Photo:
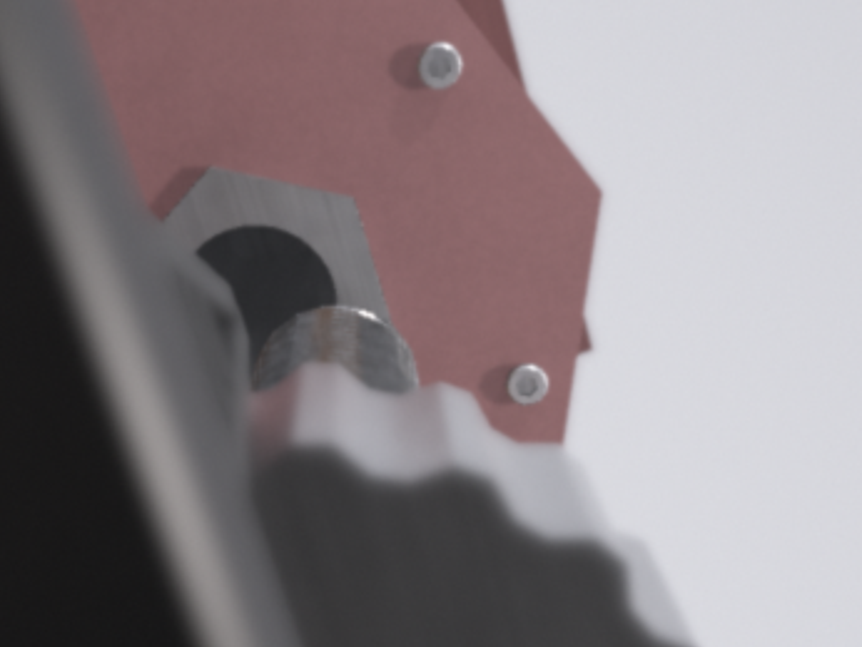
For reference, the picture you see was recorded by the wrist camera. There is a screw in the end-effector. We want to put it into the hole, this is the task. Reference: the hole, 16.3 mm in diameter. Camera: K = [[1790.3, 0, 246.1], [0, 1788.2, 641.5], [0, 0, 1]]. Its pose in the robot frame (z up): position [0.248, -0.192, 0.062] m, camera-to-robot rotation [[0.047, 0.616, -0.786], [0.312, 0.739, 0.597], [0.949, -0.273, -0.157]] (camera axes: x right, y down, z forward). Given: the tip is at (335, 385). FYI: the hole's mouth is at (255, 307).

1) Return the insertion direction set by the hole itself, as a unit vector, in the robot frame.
[-0.97, 0.25, 0.00]
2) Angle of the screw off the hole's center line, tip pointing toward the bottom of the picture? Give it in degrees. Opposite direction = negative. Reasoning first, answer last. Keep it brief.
Tip at (335, 385)
50 mm back along its center line: (328, 543)
If it were straight, that would be at (345, 589)
The difference has a component of 44.4 px toward the top of the picture
At about 13.34 px/mm, that's 44.4 / 13.34 = 3.3 mm
Its back end leans asin(3.3 / 50) = 4° that way, so its tip points toward the bottom of the picture
Answer: 4
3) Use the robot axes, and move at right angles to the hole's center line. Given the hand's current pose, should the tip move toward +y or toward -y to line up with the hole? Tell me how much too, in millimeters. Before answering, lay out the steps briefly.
Move to the right ≈ -7.9 mm, along [0.08, 0.30, 0.95]
Move toward the bottom of the picture ≈ -5.0 mm, along [0.23, 0.92, -0.31]
y: -7.9 × 0.3 + -5.0 × 0.92 = -7.0 mm
Answer: 7.0 mm -y
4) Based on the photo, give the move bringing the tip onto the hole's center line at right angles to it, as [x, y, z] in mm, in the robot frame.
[-1.8, -7.0, -5.9]
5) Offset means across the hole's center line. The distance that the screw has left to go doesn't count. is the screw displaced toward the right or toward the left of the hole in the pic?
toward the right
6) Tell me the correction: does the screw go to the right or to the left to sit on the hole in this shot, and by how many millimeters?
To the left, 7.9 millimeters
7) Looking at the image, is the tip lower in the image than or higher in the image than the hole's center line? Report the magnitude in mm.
5.0 mm lower
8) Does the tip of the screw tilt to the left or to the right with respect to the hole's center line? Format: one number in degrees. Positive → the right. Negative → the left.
1
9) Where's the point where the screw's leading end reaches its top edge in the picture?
(337, 309)
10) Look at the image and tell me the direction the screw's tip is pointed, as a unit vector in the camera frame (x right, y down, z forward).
[0.06, -0.35, 0.93]
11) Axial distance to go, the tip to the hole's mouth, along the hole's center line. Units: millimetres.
Can't tell exactly when looking along the axis: roughly 0 to 18 mm. A side view would settle it.
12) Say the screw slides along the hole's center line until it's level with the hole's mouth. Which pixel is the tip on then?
(334, 357)
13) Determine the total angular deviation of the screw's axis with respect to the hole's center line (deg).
4
